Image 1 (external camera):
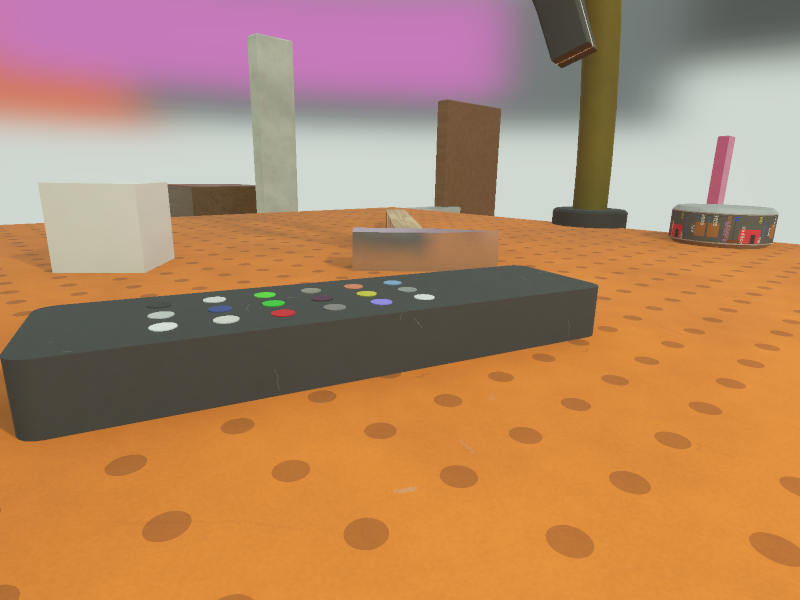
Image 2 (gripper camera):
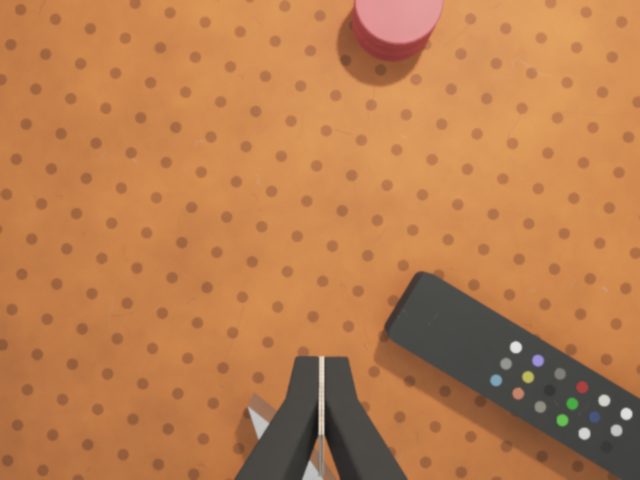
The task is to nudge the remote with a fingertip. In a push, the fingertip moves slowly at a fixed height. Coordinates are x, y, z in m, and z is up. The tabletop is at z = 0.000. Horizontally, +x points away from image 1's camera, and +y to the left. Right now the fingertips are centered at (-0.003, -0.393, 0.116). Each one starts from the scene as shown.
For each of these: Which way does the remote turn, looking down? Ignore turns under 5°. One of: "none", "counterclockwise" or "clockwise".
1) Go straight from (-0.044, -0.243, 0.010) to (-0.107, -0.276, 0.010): counterclockwise
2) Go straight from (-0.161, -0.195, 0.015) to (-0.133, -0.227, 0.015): none
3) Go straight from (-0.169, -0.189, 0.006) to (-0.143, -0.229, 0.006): none
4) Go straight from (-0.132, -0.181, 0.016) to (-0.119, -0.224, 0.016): none
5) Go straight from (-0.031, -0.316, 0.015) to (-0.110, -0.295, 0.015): clockwise
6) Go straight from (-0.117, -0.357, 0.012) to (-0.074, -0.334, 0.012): counterclockwise
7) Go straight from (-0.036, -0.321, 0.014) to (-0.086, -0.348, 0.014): clockwise
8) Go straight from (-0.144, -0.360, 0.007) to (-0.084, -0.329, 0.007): counterclockwise
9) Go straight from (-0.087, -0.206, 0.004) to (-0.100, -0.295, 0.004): counterclockwise
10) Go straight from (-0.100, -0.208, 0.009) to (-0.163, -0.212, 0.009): counterclockwise
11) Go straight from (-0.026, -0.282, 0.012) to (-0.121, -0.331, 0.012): clockwise
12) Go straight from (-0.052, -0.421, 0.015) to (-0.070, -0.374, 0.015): none
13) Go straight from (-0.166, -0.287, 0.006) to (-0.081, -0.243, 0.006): clockwise
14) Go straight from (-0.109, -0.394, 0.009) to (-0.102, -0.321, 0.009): counterclockwise
